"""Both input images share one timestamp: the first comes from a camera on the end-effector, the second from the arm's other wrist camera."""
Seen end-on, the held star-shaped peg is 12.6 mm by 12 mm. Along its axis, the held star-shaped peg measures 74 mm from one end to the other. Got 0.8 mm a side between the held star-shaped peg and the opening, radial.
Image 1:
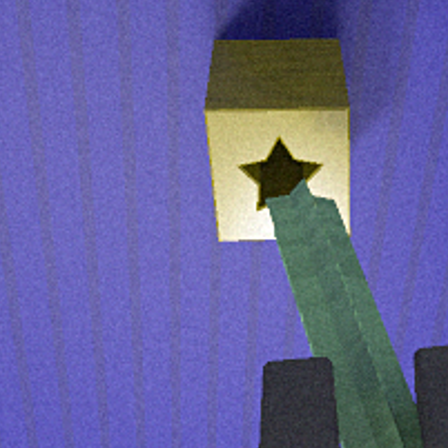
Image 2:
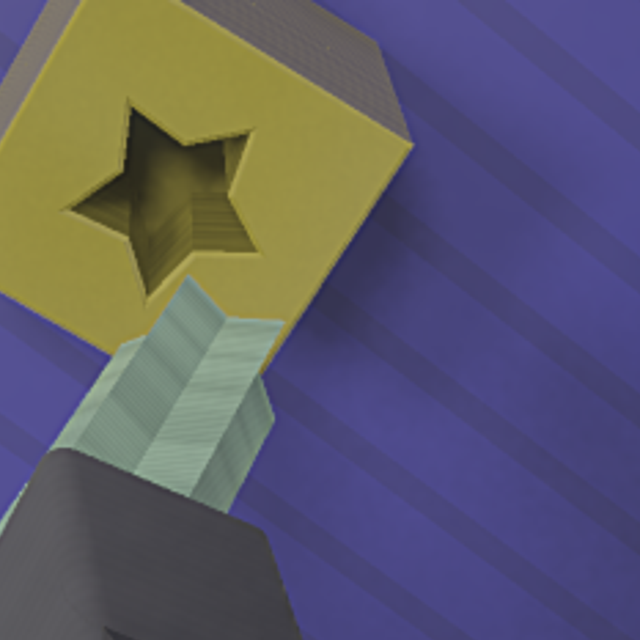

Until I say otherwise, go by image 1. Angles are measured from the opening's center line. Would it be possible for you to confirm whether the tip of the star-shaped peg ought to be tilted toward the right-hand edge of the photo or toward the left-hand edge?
It ought to be tilted toward the right-hand edge.
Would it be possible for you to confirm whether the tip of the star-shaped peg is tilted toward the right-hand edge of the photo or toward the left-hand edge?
It is tilted toward the left-hand edge.
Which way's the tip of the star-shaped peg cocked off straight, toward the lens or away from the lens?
Toward
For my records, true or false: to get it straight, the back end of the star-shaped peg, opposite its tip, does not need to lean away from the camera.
True
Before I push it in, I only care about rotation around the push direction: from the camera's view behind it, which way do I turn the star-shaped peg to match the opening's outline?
Counterclockwise
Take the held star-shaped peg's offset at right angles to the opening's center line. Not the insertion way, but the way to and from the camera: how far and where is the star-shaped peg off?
5 mm too close to the camera
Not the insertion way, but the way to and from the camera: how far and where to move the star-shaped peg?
5 mm farther from the camera
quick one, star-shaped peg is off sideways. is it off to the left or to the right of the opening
to the right
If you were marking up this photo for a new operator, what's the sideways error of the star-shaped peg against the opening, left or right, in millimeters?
Right, 3 mm
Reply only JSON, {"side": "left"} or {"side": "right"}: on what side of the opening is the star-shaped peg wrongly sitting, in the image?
{"side": "right"}
